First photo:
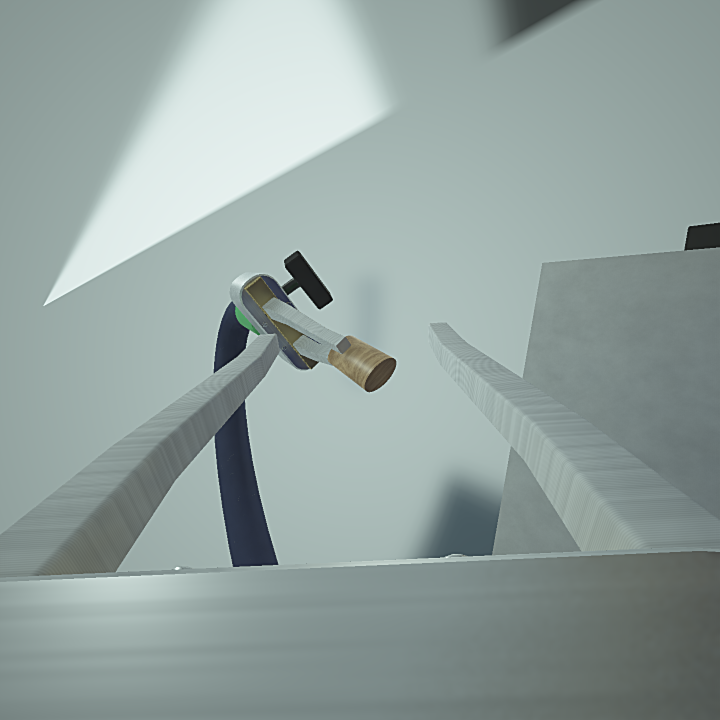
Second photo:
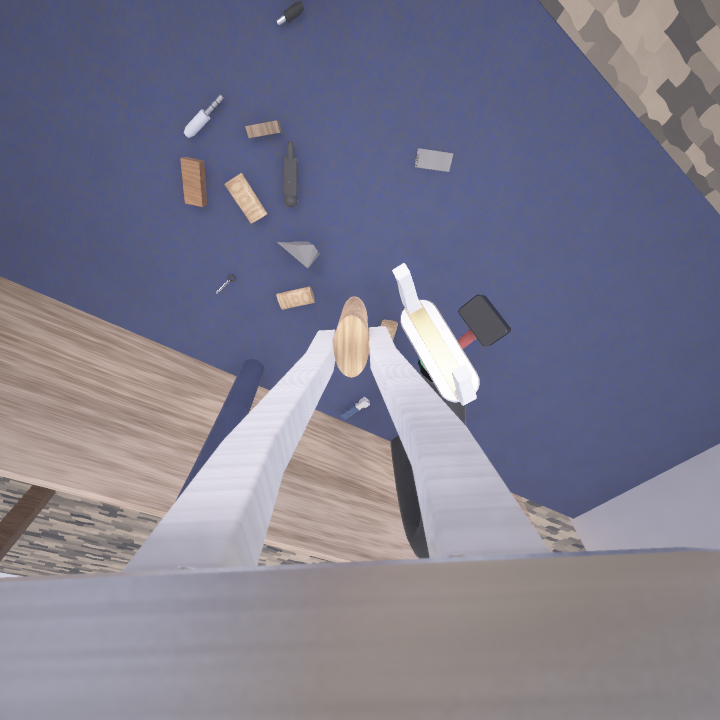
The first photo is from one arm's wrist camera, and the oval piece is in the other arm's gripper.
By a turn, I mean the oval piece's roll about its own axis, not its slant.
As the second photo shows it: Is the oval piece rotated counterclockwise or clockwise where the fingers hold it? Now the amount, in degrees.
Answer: 5° clockwise
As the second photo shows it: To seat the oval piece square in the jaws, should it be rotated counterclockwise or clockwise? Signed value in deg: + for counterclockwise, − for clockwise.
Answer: +5
